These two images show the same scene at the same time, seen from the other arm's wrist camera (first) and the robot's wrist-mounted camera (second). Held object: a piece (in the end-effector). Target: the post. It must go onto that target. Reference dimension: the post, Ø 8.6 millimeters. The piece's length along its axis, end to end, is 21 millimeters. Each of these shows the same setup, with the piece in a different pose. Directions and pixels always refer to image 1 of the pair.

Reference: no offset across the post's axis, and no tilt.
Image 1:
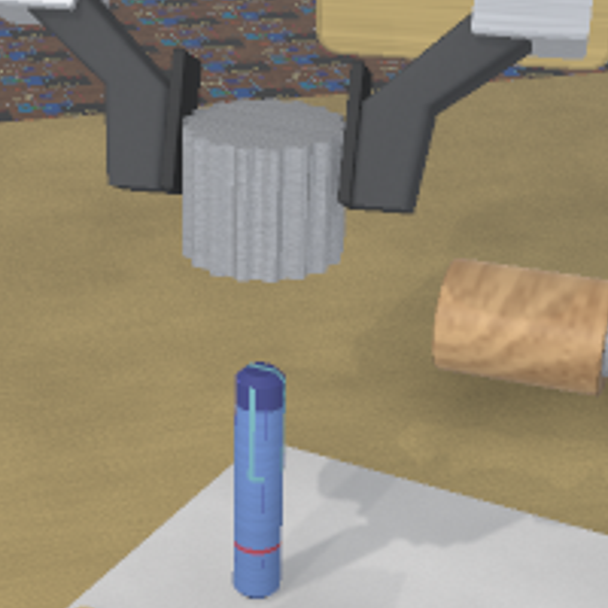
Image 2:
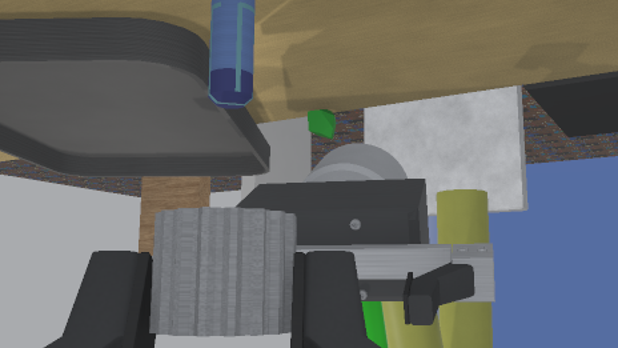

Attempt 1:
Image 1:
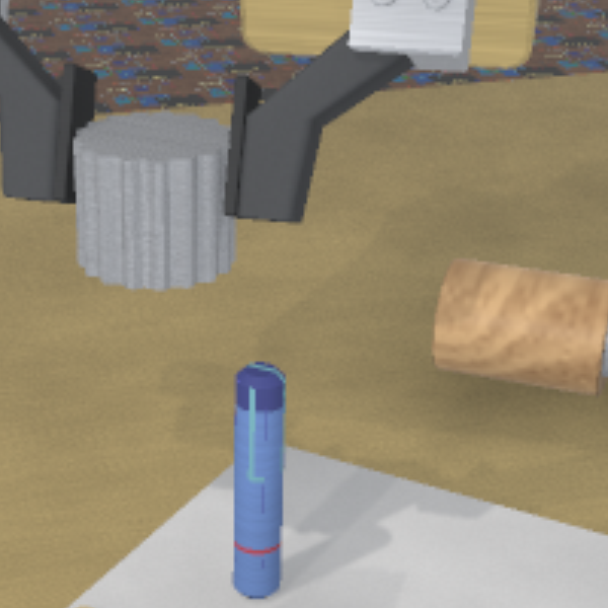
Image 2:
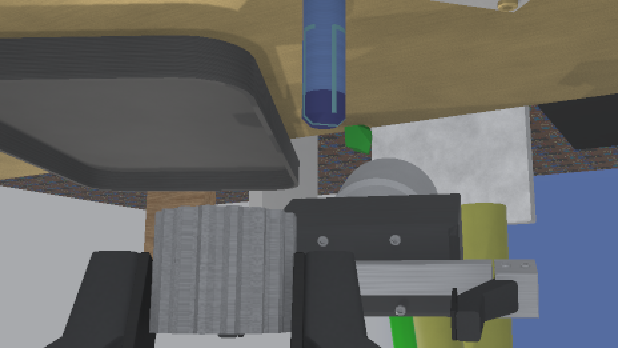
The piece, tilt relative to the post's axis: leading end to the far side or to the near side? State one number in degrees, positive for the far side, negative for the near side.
0
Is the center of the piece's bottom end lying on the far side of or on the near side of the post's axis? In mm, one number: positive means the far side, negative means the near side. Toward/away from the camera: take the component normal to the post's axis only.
5.2
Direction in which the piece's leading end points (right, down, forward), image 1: [0.00, 0.87, 0.49]

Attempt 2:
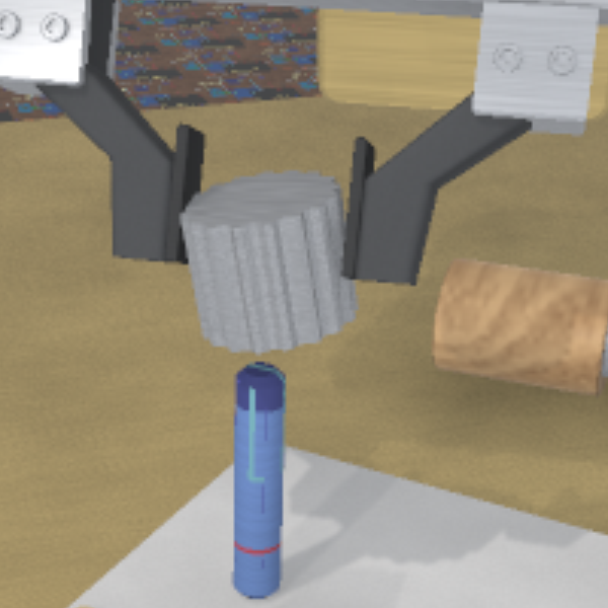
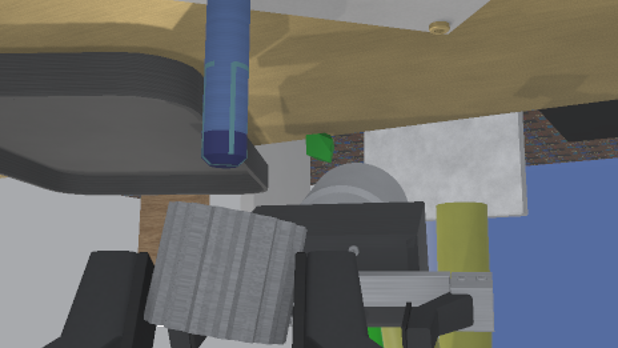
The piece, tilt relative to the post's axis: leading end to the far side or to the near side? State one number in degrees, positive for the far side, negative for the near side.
-2
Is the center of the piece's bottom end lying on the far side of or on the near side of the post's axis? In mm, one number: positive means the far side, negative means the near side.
-0.8
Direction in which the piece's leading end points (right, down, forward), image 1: [0.17, 0.88, 0.45]
